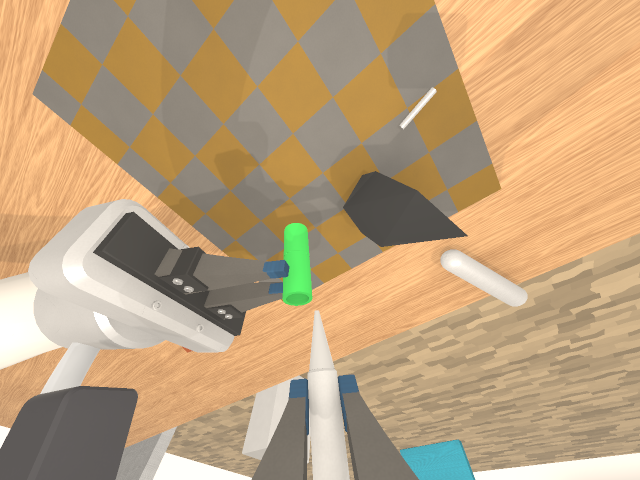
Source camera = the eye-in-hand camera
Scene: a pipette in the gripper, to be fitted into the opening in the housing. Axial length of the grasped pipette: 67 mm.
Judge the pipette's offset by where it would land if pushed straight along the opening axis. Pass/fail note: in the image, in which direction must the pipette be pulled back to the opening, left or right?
Left

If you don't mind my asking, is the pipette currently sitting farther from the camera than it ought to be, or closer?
closer

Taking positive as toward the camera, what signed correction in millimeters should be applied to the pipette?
-3.8 mm

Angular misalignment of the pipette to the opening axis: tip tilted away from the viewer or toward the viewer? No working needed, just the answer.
toward

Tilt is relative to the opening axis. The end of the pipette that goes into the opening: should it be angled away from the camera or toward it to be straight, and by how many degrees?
Away from the camera, 6°

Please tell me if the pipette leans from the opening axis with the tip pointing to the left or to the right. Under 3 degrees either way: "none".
none

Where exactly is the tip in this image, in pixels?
(316, 311)

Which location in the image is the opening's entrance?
(297, 299)

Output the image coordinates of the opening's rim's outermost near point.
(296, 293)

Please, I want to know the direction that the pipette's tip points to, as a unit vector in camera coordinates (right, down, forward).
[-0.08, -0.82, 0.57]

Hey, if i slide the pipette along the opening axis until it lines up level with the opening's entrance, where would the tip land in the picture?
(315, 294)

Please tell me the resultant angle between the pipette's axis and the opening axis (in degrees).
6
